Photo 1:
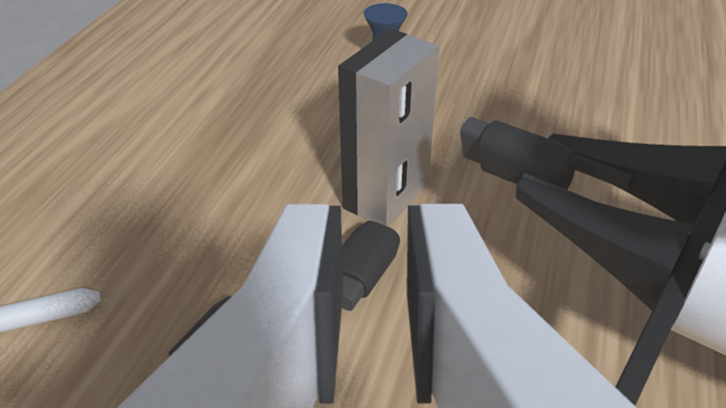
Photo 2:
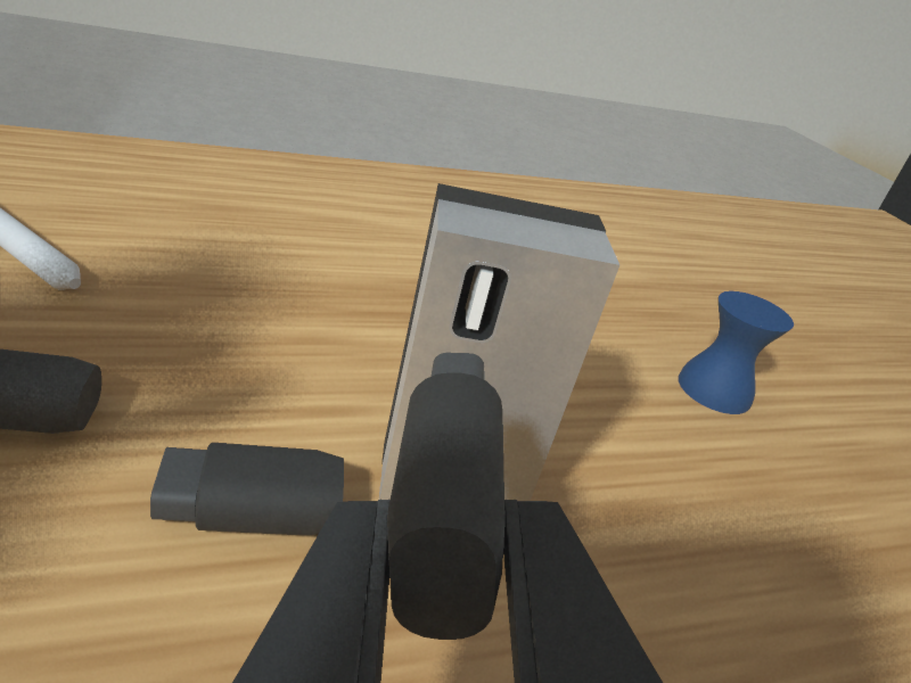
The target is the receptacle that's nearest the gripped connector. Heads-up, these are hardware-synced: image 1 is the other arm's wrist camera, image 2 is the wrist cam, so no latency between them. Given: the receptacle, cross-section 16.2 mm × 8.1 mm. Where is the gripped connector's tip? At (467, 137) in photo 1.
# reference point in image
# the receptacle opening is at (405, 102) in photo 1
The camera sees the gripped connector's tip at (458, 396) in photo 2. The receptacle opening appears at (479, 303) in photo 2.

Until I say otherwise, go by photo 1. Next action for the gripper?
Tilt the gripped connector's rear end 6.1° farther from the camera, pivoting on its tip. Turn it 11.7° clockwise, as seen from its rear end. Shift the gripped connector 3.5 mm up in the image and 2.8 mm farther from the camera. Then push it straight in.
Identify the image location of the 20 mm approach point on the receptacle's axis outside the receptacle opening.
(451, 120)
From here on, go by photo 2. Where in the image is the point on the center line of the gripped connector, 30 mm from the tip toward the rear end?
(446, 533)
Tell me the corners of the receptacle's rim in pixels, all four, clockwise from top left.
(468, 262), (511, 270), (490, 342), (449, 335)
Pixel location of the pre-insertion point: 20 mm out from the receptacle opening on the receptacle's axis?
(484, 363)
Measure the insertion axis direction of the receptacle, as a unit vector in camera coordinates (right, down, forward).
[0.00, -0.55, 0.84]
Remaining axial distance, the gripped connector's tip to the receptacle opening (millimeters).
28.8 mm
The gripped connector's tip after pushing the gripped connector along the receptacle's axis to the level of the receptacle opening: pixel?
(456, 303)
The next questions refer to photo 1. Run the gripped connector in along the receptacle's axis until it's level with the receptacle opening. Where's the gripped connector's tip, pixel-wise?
(398, 110)
